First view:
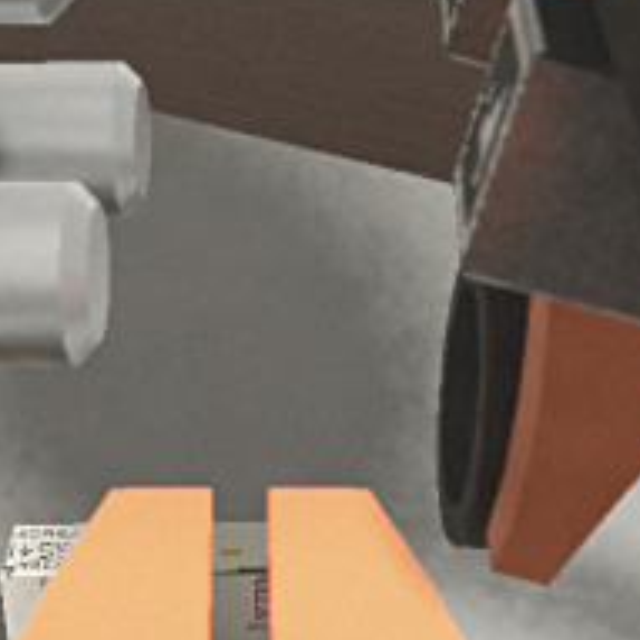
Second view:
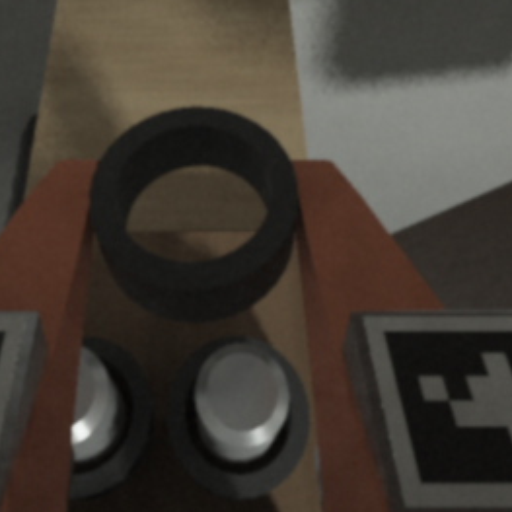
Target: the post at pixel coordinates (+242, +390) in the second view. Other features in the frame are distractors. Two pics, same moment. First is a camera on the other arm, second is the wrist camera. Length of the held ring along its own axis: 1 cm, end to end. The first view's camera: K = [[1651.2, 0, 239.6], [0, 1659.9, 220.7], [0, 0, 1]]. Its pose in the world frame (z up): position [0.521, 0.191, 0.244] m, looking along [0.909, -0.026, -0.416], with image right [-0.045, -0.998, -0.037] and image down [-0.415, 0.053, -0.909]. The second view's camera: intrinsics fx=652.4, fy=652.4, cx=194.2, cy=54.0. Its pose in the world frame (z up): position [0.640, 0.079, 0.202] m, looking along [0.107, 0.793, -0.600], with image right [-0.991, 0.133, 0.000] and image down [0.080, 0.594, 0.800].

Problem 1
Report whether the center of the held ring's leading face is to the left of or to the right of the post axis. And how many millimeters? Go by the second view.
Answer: 7 mm left
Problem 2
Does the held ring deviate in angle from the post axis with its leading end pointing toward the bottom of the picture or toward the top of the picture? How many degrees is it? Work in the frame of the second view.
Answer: 7° down
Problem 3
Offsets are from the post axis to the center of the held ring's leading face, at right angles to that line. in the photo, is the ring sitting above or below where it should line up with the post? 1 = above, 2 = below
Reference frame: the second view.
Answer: 1
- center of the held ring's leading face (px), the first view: (459, 394)
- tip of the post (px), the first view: (98, 273)
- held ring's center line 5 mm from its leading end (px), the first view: (513, 398)
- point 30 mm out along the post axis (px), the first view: (450, 272)
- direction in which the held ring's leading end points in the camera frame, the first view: [-1.00, -0.08, -0.01]
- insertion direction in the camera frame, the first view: [-1.00, 0.00, 0.08]
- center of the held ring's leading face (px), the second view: (197, 227)
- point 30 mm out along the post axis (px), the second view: (251, 348)
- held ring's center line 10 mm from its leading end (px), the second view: (192, 189)
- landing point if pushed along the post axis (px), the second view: (200, 293)
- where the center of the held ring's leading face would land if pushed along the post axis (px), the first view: (122, 392)
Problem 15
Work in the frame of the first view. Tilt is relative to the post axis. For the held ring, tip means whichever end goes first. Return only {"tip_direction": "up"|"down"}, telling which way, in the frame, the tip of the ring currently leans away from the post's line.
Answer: {"tip_direction": "up"}
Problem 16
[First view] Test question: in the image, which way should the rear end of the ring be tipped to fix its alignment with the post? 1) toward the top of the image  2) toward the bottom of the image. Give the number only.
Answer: 1
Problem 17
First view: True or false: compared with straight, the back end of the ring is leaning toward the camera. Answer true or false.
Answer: false
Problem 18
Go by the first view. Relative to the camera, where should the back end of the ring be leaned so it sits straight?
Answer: Toward the camera
